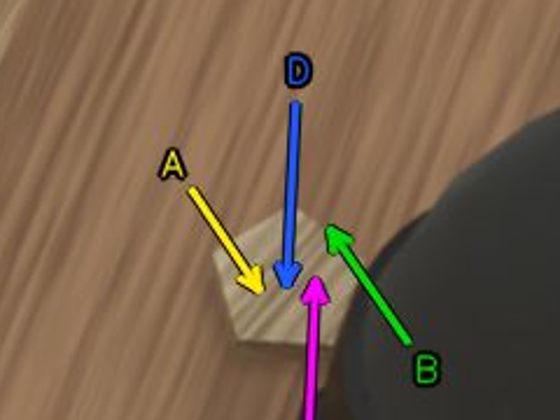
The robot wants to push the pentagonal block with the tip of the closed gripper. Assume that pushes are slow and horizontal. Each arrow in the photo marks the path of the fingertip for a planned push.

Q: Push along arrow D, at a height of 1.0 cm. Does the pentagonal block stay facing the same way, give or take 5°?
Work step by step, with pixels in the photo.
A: The push goes from [295, 104] to [286, 284].
In the photo, it goes mostly down.
The center of mass is at [285, 289].
The push's line passes through the center of mass.
Pushing down, through the center of mass, slides it with almost no turn.
Answer: Yes
